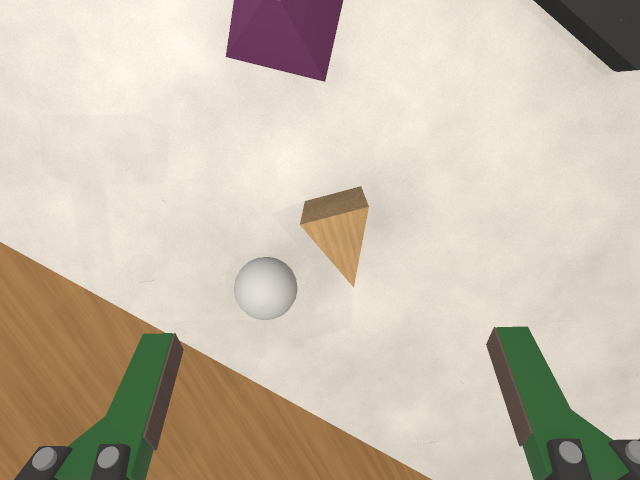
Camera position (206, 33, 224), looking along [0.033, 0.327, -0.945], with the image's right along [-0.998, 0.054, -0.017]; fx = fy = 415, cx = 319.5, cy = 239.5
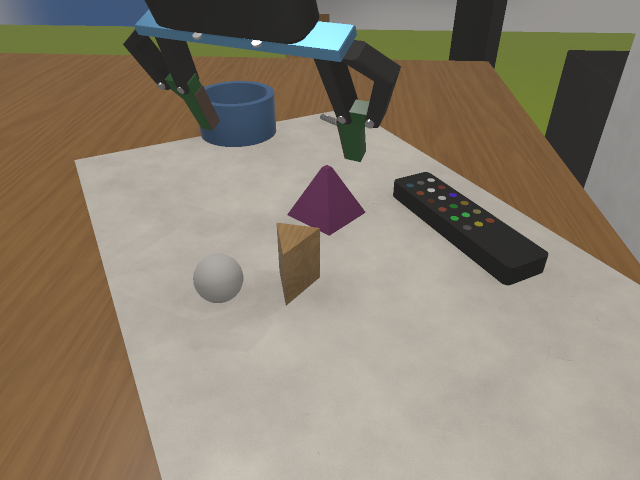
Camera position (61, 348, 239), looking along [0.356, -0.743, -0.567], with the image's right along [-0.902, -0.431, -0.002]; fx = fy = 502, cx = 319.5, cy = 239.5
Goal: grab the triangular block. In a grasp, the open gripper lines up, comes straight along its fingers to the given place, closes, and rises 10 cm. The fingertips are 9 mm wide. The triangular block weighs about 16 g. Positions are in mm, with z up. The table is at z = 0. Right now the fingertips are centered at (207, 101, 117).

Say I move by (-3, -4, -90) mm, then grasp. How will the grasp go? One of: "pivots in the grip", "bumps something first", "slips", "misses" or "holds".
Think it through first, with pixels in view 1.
Open fingertips: (245, 234) and (430, 229)
Their height above the table: 27 mm
Way in: clear.
The fingers overlap it by 21 mm from their tips.
Width at the pads: 24 mm
Once gripped, the pads press on it about 25° from head-on.
Weight: about 16 g
Center of mass: (339, 226)
The pads can hold that.
Answer: holds

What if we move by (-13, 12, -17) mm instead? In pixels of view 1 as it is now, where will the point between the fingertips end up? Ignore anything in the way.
(371, 339)

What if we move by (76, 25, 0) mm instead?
(100, 414)

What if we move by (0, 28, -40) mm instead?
(334, 343)

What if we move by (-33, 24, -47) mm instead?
(412, 324)

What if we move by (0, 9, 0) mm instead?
(334, 364)

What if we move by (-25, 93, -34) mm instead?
(396, 475)

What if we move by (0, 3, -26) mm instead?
(332, 306)
